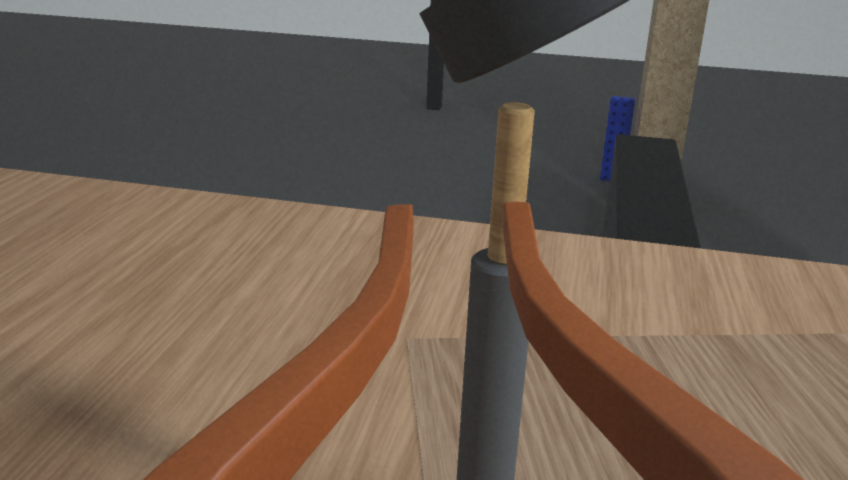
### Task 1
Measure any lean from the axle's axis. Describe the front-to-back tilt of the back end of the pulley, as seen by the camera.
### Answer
Leaning away from the camera

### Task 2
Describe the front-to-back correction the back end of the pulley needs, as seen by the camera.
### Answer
Leaning toward the camera

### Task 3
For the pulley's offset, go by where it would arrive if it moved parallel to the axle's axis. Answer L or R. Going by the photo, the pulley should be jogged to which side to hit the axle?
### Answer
L

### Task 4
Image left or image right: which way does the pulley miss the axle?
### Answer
Image right

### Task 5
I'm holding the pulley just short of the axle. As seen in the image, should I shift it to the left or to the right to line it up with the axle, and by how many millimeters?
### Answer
To the left, 7.0 mm

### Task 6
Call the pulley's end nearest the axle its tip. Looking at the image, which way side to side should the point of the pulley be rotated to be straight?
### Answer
Left

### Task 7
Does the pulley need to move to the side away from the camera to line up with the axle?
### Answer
No

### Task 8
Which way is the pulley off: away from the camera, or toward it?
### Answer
away

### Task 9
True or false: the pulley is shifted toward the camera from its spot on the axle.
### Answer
False
